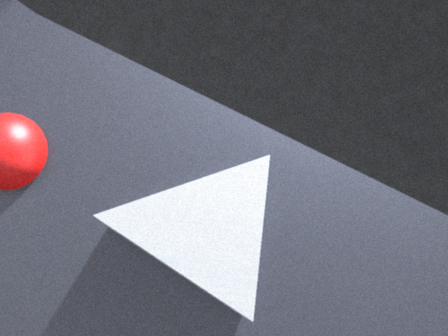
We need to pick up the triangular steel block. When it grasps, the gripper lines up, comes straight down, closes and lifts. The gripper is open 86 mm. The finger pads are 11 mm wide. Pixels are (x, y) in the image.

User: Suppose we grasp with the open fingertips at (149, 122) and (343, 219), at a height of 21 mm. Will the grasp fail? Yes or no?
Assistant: Yes
